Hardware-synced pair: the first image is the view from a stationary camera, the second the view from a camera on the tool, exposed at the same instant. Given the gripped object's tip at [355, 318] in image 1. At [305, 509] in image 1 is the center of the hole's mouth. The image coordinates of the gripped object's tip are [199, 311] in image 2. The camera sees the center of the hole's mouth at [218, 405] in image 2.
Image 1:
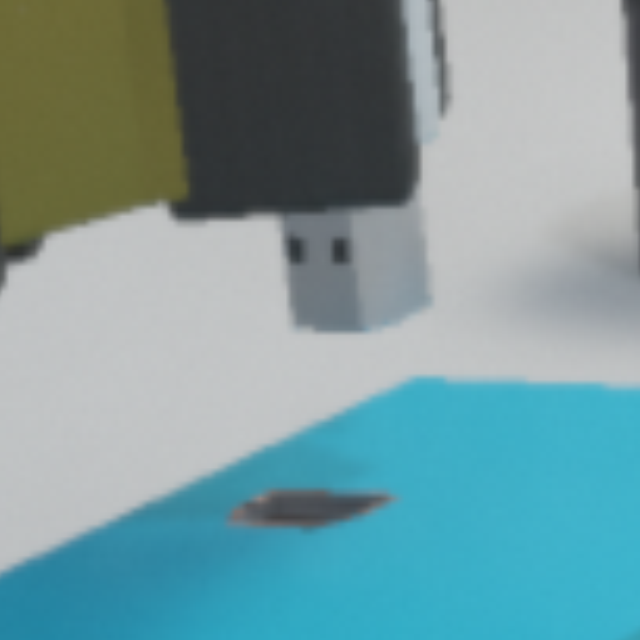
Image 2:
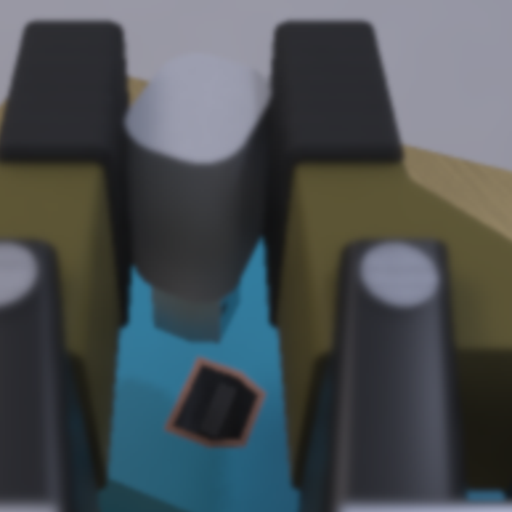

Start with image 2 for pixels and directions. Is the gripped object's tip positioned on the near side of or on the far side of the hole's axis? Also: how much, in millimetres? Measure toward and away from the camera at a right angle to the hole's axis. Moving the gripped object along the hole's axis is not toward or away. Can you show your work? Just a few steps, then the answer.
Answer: Image 2: bottom at [199, 311], hole at [218, 405]
Image 1: bottom at [355, 318], hole at [305, 509]
Let g be the gap along the axis, d the offset away from image 2's camera, and s the offset to the right in image 2
s ≈ -1.3 mm
In image 2 it looks 9.9 mm out along the axis: 0.47 g + 0.88 d + 0.01 s = 9.9
In image 1 it looks 12.6 mm out along the axis: 0.97 g - 0.02 d - 0.24 s = 12.6
Solving: g = 12.8 mm, d = 4.4 mm
So: 4.4 mm to the far side

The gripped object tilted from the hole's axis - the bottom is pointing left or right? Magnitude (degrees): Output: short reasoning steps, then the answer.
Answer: Bottom at [199, 311]
30 mm back along its center line: [199, 115]
If it were straight, that would be at [182, 111]
The difference has a component of 16.9 px right
At about 11.69 px/mm, that's 16.9 / 11.69 = 1.4 mm
Its back end leans asin(1.4 / 30) = 3° that way, so its bottom points left
So: 3 degrees left

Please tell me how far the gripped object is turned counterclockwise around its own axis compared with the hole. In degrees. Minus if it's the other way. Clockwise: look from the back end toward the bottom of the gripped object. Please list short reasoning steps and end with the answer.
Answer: Across its bottom, its midline runs from [169, 300] to [229, 324]
Matched to the hole, that would run from [169, 300] to [230, 323]
So it's rolled about 2° clockwise
So: -2
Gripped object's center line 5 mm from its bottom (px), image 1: [347, 246]
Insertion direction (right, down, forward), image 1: [0.08, 0.96, 0.26]
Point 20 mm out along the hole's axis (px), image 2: [211, 307]
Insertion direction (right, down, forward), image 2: [0.05, 0.72, 0.69]
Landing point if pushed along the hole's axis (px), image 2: [204, 372]
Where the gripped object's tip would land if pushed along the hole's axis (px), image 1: [371, 500]

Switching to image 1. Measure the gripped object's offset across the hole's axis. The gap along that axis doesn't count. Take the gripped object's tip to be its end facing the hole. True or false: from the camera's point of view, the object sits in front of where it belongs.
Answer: False

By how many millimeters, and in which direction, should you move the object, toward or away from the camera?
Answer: 1.0 mm toward the camera
